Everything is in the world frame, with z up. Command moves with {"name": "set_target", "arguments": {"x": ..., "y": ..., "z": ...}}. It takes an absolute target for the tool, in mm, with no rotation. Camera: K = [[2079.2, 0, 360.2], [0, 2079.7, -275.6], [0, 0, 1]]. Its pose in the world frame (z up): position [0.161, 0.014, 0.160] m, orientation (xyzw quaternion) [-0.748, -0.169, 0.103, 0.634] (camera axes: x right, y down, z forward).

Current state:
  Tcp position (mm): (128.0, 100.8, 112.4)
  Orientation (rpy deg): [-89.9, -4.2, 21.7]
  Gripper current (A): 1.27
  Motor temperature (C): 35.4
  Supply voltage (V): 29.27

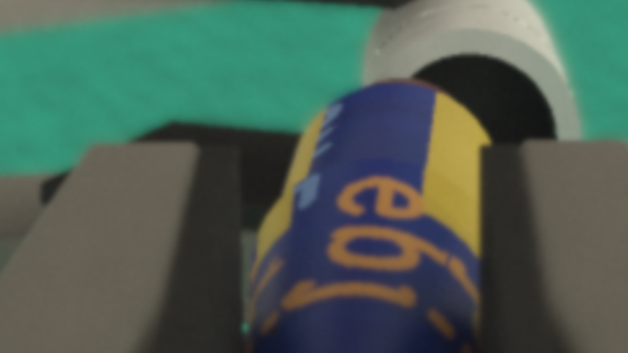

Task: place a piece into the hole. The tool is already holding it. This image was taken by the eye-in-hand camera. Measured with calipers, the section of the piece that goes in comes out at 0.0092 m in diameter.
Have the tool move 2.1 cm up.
{"name": "set_target", "arguments": {"x": 128.0, "y": 100.8, "z": 133.4}}
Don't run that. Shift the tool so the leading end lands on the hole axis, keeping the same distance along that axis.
{"name": "set_target", "arguments": {"x": 132.1, "y": 102.4, "z": 112.4}}
